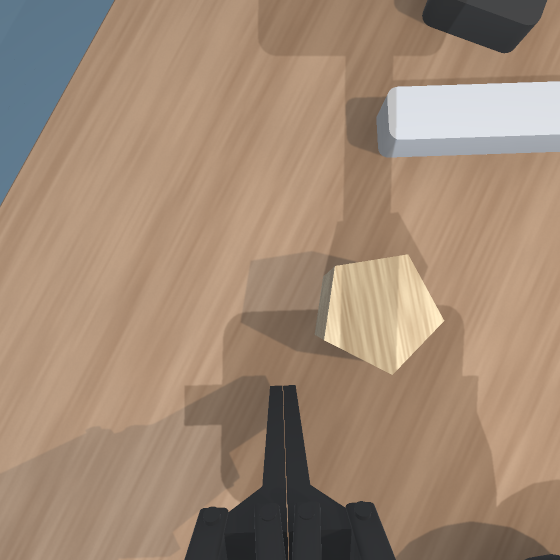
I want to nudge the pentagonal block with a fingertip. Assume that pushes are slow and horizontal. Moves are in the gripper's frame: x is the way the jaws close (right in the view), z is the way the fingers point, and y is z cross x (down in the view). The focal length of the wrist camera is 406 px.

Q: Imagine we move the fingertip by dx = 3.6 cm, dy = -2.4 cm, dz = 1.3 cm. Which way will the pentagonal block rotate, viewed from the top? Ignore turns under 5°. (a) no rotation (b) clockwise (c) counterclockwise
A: c
